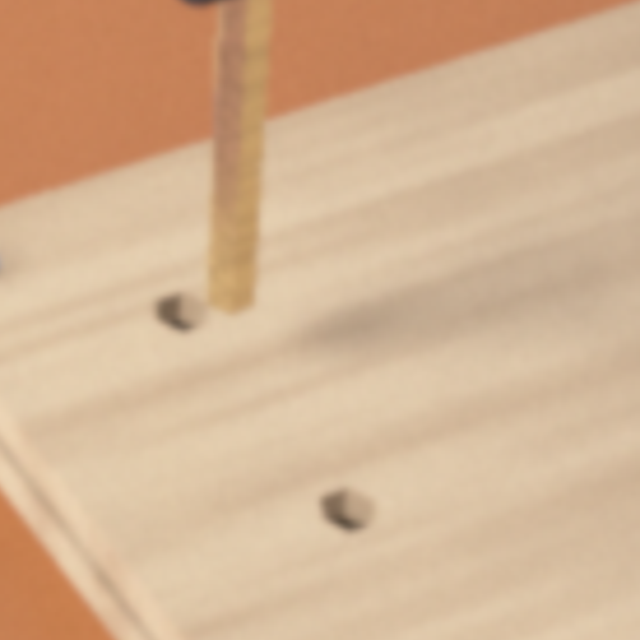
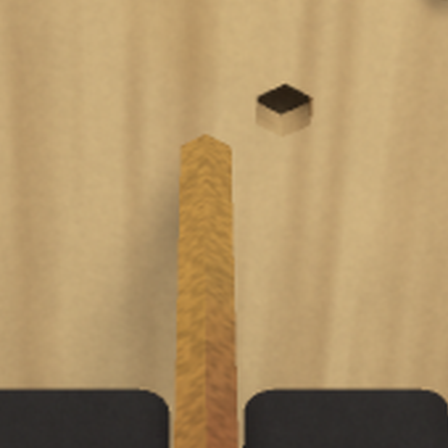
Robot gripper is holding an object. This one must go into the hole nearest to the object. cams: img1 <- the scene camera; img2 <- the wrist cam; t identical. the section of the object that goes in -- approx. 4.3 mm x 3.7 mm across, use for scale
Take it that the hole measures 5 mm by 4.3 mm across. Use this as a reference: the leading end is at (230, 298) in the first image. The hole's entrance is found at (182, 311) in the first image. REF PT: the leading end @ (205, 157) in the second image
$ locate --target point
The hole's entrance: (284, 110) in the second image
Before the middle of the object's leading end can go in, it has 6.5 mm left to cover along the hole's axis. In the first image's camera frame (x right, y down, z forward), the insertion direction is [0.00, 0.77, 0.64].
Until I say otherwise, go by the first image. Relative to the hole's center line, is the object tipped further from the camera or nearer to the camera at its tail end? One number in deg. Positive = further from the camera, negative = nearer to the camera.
-2.5
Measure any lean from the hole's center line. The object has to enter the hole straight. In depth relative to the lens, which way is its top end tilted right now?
Toward the lens
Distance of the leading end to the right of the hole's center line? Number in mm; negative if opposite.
3.5
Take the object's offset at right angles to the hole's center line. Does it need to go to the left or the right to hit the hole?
left
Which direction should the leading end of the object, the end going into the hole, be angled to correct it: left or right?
left
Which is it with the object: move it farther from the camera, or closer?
Move it farther from the camera, 4.8 mm.
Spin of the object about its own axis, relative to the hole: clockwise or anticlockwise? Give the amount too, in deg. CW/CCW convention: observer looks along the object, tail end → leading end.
Anticlockwise, 1.6°
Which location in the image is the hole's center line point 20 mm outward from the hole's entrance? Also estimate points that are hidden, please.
(206, 122)
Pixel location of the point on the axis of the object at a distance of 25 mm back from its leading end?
(242, 59)
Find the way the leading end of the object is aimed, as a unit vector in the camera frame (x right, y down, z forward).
[0.06, 0.74, 0.67]
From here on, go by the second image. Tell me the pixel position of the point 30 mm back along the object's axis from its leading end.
(206, 411)
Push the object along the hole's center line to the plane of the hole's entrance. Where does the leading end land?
(205, 108)
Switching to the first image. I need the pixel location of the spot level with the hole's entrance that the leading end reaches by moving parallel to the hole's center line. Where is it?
(222, 358)
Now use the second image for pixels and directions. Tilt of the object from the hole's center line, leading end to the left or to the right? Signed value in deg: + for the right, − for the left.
-0.2
